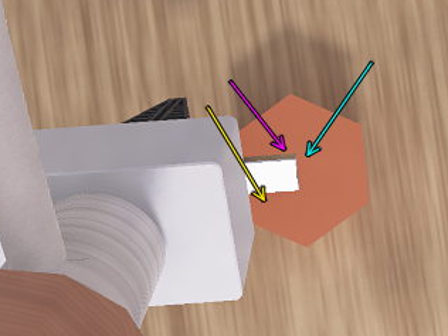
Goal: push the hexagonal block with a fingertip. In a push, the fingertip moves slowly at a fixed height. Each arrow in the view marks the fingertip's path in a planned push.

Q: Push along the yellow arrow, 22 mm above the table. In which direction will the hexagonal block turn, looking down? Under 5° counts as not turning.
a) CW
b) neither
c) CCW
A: c
